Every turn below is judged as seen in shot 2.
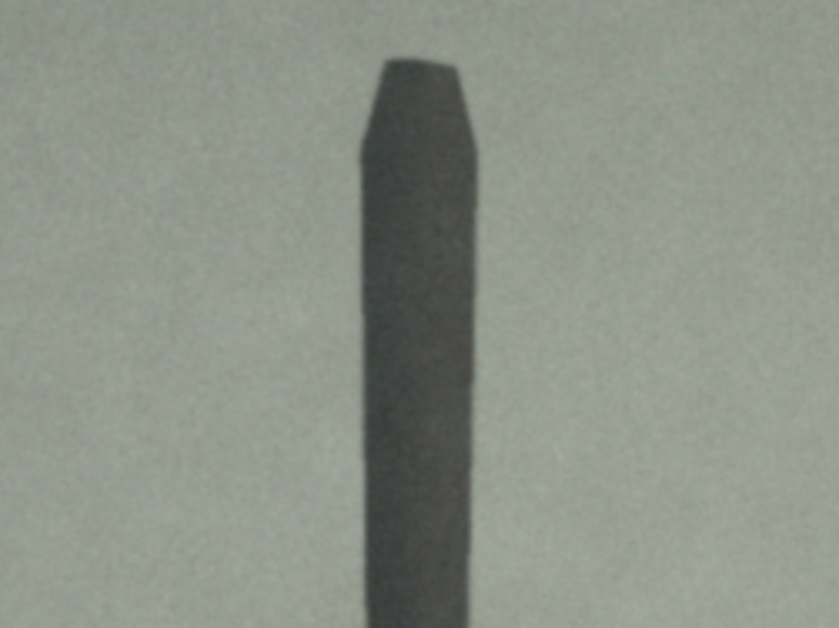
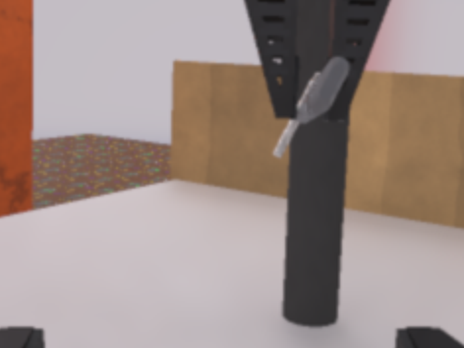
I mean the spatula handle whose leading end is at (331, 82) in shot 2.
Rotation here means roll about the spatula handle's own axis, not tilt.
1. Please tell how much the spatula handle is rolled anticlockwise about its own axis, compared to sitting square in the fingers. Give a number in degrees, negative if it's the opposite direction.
-25

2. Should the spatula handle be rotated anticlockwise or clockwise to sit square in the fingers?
Anticlockwise
